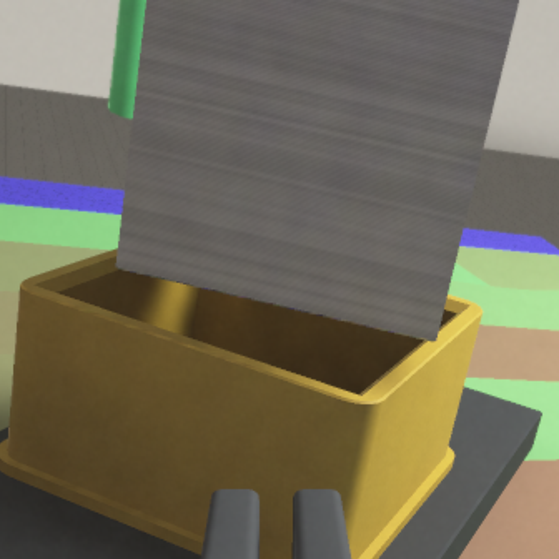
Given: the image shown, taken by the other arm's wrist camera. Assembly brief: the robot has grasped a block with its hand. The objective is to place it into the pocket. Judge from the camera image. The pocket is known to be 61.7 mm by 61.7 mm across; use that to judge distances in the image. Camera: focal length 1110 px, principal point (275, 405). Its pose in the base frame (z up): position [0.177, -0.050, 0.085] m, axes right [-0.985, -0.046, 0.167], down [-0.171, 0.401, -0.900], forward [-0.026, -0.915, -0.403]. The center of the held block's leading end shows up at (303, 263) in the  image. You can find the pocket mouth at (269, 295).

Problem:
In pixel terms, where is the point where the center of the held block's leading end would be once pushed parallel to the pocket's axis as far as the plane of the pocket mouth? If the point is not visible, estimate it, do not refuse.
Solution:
(296, 302)
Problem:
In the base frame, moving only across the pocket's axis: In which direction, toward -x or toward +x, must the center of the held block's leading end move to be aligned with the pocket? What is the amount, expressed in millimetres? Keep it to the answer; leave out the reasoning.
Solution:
+x, 5.5 mm
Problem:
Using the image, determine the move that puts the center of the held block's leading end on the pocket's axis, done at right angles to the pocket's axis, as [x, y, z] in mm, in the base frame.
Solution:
[5.5, -1.0, 0.0]
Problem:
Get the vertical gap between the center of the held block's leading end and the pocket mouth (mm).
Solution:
8.0 mm
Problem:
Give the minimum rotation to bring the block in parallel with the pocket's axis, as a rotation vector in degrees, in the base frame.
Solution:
[0, 0, 0]
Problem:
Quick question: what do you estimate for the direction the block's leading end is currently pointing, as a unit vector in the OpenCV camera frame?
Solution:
[-0.17, 0.90, 0.40]
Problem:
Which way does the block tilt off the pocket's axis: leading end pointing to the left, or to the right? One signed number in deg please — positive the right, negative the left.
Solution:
0
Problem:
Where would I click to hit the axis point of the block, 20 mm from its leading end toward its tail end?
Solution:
(322, 162)
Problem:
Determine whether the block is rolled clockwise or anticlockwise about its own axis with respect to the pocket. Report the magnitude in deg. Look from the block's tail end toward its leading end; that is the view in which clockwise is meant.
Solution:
anticlockwise, 13°
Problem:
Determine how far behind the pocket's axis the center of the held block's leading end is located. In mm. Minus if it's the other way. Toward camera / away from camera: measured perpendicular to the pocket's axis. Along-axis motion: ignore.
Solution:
-1.0
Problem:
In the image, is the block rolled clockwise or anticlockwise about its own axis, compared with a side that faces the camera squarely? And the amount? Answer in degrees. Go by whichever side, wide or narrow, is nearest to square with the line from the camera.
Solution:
clockwise, 8°
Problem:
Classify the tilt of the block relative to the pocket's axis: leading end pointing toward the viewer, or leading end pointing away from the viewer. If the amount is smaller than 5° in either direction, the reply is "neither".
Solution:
neither
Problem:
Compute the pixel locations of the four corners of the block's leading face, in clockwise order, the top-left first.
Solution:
(115, 269), (202, 203), (456, 259), (435, 343)
